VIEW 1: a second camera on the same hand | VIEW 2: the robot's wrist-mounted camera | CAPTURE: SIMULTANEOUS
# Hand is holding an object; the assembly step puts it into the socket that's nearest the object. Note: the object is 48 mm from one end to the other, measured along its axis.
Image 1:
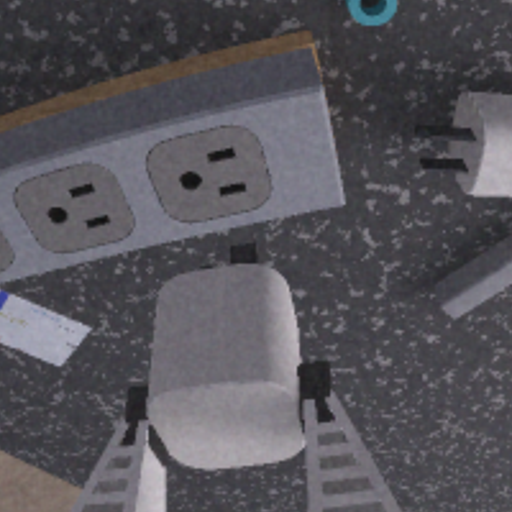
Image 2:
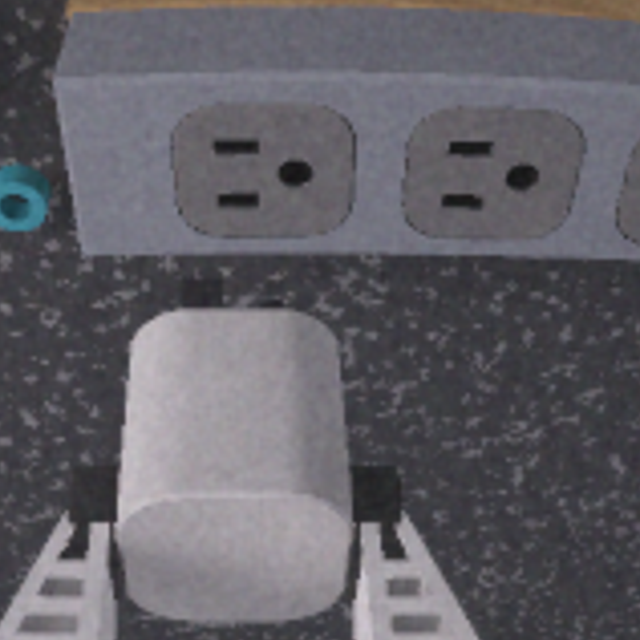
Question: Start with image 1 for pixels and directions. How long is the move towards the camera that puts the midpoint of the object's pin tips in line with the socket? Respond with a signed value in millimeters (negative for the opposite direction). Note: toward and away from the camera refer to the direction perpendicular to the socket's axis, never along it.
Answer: 1
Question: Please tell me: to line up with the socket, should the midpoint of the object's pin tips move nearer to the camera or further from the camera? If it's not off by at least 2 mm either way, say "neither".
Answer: neither
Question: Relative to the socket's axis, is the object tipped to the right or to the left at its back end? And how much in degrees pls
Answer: Left, 1.3 degrees
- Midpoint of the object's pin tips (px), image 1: [229, 267]
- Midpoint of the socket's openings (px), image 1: [209, 176]
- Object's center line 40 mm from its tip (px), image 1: [229, 398]
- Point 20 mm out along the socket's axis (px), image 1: [209, 218]
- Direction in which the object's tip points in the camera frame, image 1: [0.00, -0.78, 0.62]
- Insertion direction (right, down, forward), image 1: [-0.02, -0.78, 0.63]
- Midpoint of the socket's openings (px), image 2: [264, 174]
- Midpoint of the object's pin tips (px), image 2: [234, 307]
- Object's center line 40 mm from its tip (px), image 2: [234, 514]
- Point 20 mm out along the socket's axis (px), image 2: [264, 242]
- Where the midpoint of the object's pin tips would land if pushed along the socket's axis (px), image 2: [239, 165]
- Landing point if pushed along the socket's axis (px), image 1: [226, 178]
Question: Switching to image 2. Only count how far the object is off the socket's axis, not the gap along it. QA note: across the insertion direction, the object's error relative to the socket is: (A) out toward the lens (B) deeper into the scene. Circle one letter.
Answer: A
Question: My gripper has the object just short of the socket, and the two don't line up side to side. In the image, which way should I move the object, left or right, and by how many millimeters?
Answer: Right, 5 mm
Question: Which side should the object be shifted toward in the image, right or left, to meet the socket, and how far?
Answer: Right, 5 mm
